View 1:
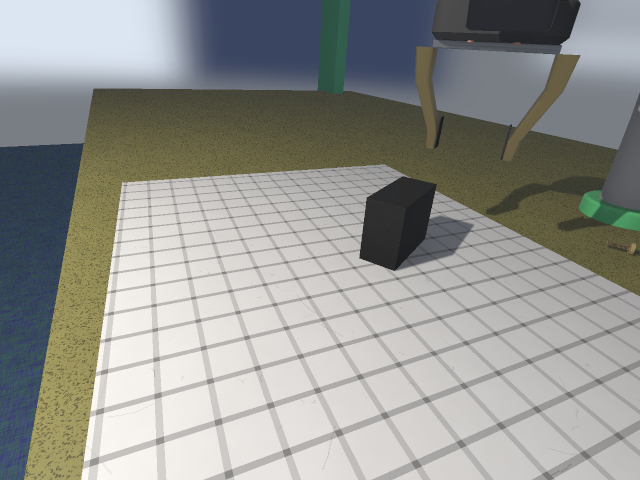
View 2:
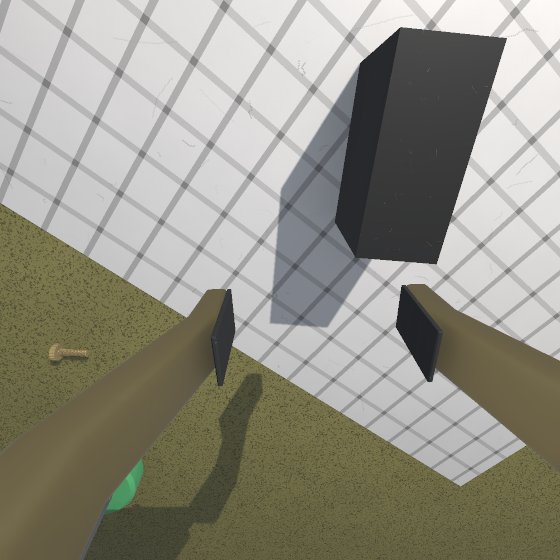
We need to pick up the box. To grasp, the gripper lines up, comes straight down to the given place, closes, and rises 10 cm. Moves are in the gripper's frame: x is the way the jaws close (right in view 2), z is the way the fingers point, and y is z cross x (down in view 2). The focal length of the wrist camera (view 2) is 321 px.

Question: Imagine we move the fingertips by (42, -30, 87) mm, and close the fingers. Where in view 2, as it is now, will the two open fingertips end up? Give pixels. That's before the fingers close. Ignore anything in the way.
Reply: (326, 182) and (430, 178)

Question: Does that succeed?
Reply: Yes.
